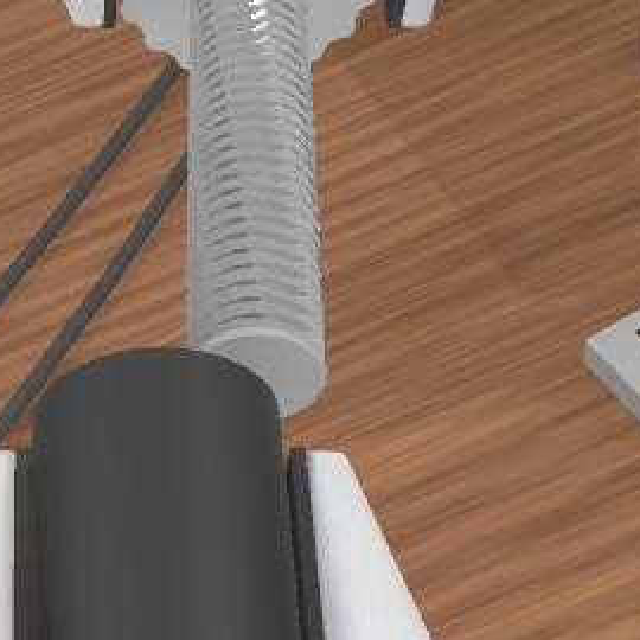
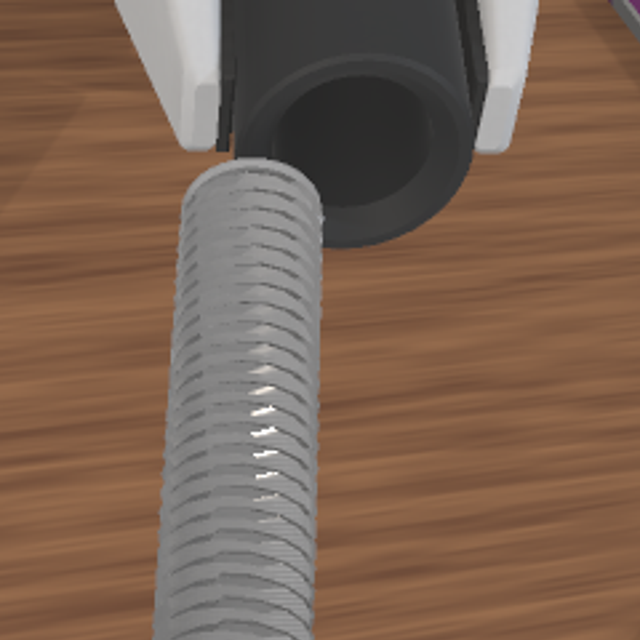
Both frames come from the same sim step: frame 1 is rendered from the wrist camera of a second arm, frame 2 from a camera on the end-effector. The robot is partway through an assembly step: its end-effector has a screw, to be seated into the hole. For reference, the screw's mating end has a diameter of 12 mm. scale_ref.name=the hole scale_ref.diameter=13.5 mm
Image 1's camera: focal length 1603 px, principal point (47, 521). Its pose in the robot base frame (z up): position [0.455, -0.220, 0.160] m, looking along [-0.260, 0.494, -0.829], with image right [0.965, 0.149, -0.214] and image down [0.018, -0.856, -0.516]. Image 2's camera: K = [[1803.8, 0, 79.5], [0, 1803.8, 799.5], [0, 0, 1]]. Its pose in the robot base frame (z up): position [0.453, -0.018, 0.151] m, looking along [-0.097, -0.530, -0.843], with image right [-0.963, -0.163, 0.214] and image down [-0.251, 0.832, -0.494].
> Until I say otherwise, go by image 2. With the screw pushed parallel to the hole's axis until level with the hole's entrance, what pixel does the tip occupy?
(249, 169)
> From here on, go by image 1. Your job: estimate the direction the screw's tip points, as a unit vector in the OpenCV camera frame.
[-0.06, 0.80, -0.59]
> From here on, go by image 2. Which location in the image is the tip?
(251, 207)
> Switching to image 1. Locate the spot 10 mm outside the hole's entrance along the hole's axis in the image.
(150, 322)
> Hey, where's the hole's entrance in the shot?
(155, 419)
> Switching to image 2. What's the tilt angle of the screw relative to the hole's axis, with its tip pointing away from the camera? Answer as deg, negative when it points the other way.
-5
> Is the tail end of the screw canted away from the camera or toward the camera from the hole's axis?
Away
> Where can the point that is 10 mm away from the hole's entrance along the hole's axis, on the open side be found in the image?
(361, 242)
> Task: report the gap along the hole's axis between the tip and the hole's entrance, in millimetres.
4.7 mm
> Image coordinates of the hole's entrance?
(353, 159)
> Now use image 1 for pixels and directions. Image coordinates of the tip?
(256, 380)
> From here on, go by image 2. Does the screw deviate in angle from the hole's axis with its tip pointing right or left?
Right
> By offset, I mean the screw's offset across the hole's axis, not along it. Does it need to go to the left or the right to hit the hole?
right
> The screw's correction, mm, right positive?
8.7 mm
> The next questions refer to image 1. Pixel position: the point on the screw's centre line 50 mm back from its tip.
(248, 11)
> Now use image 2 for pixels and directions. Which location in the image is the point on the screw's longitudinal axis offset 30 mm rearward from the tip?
(238, 505)
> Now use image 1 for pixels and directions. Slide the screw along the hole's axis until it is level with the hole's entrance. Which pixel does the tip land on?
(260, 427)
